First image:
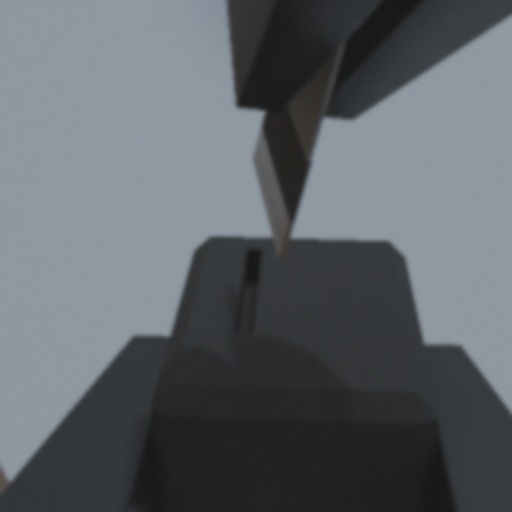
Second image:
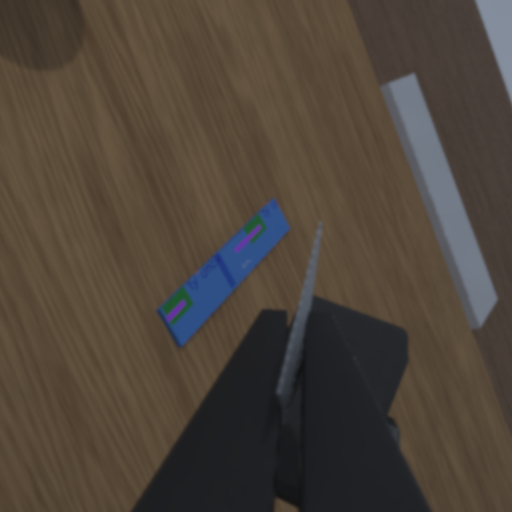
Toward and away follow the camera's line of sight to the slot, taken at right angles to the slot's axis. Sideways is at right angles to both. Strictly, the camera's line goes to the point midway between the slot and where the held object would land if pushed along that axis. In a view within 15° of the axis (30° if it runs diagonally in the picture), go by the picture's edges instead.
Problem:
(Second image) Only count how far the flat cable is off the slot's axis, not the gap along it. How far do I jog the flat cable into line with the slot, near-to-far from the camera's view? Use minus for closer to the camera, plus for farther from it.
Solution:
+3.7 mm
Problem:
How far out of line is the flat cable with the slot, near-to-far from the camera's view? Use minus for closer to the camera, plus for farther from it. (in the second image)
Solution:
-3.7 mm
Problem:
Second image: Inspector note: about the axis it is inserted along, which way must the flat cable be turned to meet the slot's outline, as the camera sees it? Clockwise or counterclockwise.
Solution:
clockwise
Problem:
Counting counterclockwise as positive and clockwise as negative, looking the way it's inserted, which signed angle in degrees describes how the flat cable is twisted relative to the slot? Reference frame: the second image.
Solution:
10°
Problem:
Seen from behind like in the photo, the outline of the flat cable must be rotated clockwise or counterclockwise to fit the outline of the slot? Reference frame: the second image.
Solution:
clockwise
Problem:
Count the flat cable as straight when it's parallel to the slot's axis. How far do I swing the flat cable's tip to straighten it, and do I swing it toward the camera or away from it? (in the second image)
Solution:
14°, toward the camera
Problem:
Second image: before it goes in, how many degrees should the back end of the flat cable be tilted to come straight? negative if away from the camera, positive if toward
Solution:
-14°
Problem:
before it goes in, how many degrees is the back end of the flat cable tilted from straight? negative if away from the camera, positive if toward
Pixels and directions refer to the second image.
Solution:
+14°
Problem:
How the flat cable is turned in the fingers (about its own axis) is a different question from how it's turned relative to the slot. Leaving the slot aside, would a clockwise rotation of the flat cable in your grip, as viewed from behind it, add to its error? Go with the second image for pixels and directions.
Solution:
Yes
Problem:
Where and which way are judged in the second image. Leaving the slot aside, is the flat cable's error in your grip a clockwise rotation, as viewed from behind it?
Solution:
Yes
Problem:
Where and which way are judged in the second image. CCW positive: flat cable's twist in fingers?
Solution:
-11°
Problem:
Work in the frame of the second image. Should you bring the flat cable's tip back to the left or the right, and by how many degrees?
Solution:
The right, 4°
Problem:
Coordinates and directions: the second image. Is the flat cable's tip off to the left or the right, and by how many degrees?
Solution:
The left, 4°
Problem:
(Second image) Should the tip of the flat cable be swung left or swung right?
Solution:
It should be swung right.
